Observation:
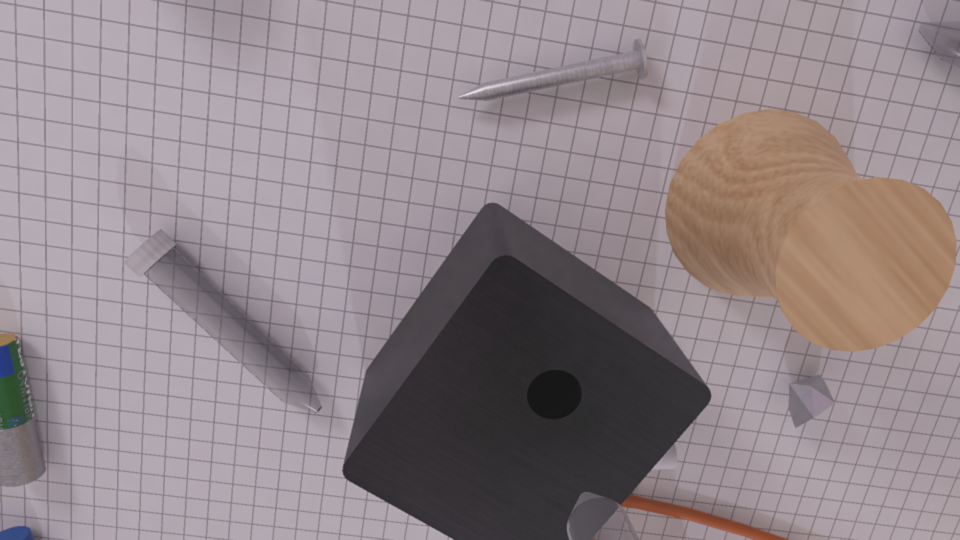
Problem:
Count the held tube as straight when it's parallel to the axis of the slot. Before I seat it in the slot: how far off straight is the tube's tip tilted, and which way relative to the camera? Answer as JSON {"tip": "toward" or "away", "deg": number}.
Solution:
{"tip": "away", "deg": 6}
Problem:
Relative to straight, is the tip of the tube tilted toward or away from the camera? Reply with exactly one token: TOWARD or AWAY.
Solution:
AWAY
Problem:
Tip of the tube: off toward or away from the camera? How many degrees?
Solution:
Away, 6°
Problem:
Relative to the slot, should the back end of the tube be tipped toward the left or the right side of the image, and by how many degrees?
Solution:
Toward the left side, 3 degrees
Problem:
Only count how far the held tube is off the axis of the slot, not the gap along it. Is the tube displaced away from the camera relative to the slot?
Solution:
Yes
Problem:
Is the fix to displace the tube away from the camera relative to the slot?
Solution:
No
